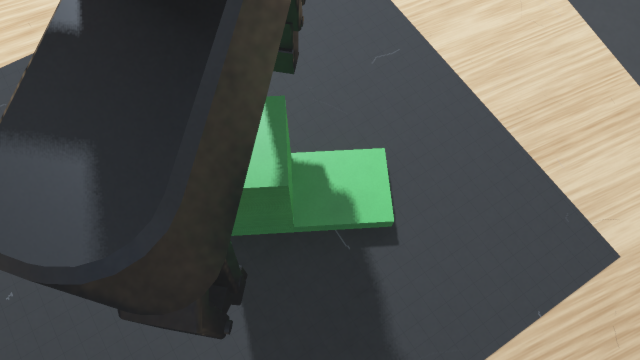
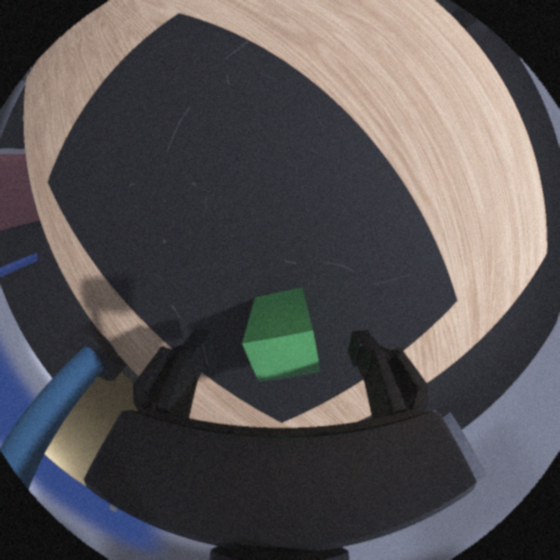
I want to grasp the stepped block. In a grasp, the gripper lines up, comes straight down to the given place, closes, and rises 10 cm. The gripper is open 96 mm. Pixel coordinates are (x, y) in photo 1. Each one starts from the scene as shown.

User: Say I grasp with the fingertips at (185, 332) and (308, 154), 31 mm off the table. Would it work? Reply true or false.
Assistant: false

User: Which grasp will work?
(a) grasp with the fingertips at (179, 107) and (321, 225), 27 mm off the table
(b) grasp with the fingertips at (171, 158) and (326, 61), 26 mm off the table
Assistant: (a)

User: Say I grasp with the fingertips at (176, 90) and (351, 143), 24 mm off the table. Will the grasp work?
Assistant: No

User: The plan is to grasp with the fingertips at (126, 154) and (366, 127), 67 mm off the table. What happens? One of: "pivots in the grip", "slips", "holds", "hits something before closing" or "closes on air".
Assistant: closes on air

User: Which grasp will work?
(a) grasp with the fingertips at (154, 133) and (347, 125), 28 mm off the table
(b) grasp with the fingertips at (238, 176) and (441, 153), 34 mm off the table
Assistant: (a)

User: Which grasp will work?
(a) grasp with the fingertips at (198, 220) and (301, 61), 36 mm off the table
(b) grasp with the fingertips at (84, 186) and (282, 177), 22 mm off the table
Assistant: (a)
